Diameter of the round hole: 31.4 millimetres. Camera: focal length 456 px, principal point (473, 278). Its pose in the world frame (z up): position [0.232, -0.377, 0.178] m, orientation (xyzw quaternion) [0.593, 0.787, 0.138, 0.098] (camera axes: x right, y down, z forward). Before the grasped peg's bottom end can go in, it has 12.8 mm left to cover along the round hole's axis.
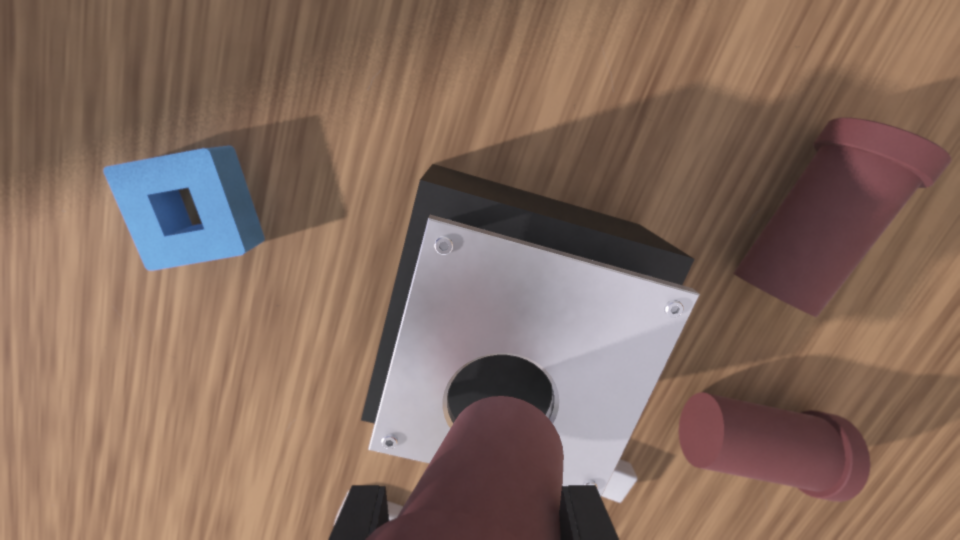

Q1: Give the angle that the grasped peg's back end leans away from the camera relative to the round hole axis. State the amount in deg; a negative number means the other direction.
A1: -14
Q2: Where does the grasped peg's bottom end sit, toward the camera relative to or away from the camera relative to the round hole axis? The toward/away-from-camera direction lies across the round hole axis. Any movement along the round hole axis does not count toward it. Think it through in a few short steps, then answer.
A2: Tip at (504, 452), round hole at (500, 404)
Gap along the axis ≈ 12.8 mm
Pushed straight in, it lands at (501, 422)
Its miss has a component of 17.2 px away from the camera
Scale that way ≈ 2.9 px/mm
Offset = 17.2 / 2.9 = 5.9 mm
Answer: away
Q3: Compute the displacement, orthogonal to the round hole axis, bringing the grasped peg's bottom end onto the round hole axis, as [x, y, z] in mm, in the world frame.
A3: [-5.6, -1.9, 0.0]
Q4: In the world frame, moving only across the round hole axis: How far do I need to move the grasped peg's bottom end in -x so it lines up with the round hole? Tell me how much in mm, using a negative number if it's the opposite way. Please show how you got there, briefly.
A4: Move right ≈ 0.4 mm, along [-0.38, 0.92, 0.00]
Move away from the camera ≈ -5.9 mm, along [0.92, 0.38, 0.00]
x: 0.4 × -0.38 + -5.9 × 0.92 = -5.6 mm
Answer: +5.6
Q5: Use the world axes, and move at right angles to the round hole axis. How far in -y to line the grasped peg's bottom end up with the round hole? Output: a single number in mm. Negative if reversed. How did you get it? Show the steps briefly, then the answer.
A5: Move right ≈ 0.4 mm, along [-0.38, 0.92, 0.00]
Move away from the camera ≈ -5.9 mm, along [0.92, 0.38, 0.00]
y: 0.4 × 0.92 + -5.9 × 0.38 = -1.9 mm
Answer: +1.9
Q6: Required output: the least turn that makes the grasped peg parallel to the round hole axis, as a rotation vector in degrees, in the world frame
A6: [-16, 8, 0]
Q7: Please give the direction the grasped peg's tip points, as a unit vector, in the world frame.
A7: [0.15, 0.27, -0.95]
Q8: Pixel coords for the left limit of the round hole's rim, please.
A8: (446, 410)
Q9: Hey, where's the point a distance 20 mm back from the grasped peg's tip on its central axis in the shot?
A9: (491, 495)
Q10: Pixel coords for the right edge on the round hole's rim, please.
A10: (555, 399)
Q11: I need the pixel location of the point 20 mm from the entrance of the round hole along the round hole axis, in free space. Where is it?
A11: (506, 452)
